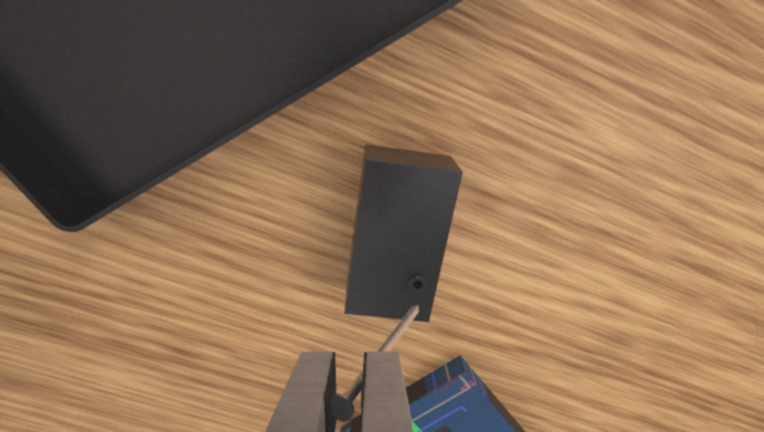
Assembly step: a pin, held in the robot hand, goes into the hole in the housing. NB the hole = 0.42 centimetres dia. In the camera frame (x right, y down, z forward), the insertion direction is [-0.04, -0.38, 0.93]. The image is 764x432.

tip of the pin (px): (418, 305)
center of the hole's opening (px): (417, 284)
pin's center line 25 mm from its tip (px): (397, 332)
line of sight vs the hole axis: 32°
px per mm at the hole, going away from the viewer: 1.9
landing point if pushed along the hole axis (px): (413, 284)

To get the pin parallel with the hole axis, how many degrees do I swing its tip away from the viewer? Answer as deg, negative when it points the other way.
-15

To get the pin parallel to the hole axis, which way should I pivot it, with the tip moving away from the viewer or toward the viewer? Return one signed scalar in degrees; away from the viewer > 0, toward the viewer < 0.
-15

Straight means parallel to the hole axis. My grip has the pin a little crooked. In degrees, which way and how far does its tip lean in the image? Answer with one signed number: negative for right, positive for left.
-21°

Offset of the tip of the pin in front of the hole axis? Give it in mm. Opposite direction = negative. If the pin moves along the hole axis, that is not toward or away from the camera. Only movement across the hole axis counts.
0.8
